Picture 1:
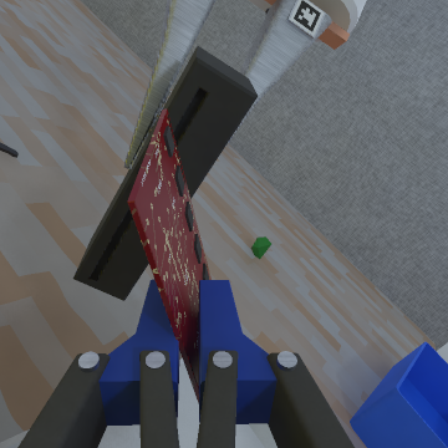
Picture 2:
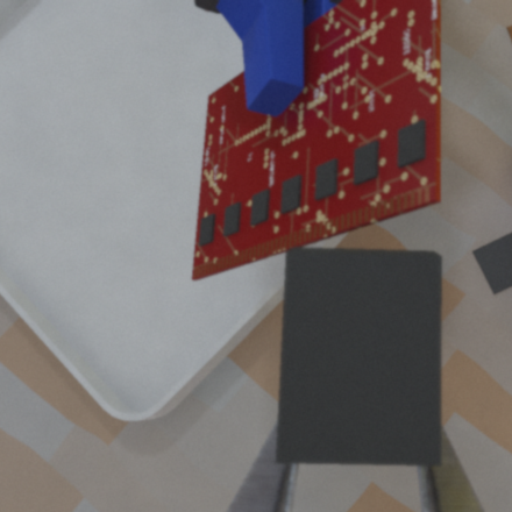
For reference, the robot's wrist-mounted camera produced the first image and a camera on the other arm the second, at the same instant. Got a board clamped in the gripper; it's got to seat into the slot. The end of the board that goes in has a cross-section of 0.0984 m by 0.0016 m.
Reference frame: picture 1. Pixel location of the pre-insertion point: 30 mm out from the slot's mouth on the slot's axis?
[130, 235]
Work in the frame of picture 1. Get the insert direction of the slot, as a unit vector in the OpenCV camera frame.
[-0.01, -0.48, 0.88]
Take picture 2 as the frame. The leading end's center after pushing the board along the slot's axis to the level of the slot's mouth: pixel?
[288, 298]
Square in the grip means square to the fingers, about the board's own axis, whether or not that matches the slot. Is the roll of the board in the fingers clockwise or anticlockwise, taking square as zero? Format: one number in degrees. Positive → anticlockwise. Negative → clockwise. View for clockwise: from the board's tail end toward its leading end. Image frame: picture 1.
13
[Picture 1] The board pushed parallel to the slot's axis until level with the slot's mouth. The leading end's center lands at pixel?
[196, 213]
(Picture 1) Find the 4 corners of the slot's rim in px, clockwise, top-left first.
[198, 89], [207, 95], [96, 281], [89, 277]
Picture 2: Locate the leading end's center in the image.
[290, 249]
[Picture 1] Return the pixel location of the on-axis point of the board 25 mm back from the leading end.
[193, 269]
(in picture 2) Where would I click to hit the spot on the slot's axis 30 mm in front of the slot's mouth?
[383, 193]
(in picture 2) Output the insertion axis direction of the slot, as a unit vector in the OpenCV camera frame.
[-0.02, 0.98, -0.18]
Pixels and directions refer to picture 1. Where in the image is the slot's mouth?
[141, 197]
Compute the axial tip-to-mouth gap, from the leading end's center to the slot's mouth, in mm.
12.6 mm
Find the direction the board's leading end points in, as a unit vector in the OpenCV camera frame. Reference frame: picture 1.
[0.02, -0.51, 0.86]
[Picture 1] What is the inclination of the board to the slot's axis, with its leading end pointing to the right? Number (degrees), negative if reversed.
1
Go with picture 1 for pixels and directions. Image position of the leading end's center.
[196, 229]
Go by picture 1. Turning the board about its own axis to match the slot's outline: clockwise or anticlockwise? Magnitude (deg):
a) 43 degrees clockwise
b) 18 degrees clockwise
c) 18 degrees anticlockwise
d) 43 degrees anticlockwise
a
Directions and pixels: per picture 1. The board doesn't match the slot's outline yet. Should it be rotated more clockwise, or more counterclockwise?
It should be rotated more clockwise.
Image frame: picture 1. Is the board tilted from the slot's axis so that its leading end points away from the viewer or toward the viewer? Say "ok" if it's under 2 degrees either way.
toward
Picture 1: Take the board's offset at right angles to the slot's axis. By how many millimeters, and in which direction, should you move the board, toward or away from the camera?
3.8 mm toward the camera
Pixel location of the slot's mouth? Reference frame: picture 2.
[381, 304]
